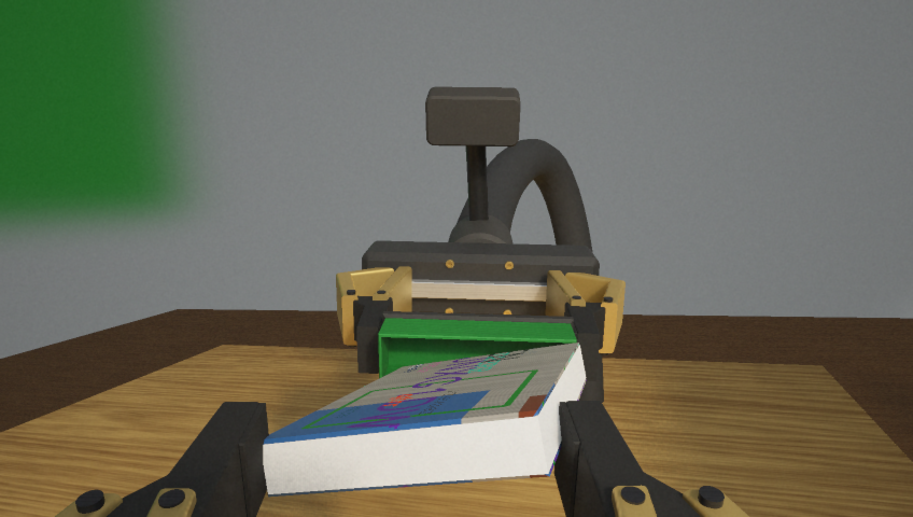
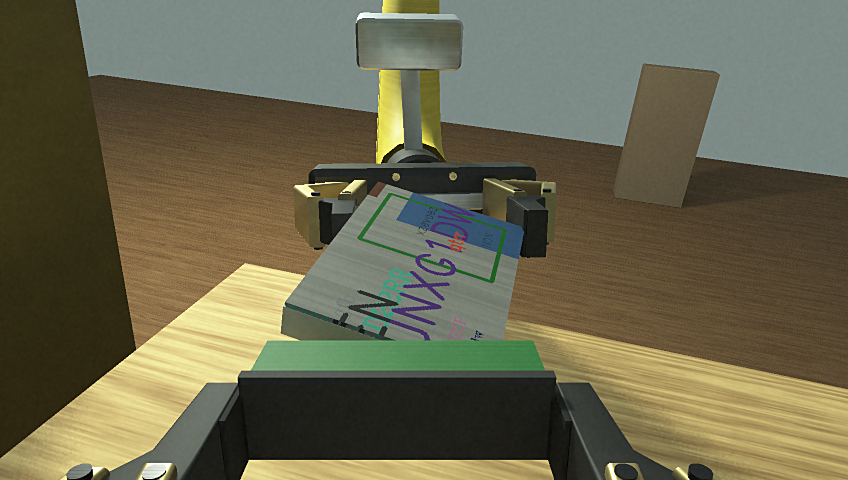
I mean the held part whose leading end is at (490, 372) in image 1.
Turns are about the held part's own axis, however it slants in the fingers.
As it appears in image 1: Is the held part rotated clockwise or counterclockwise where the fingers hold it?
Counterclockwise
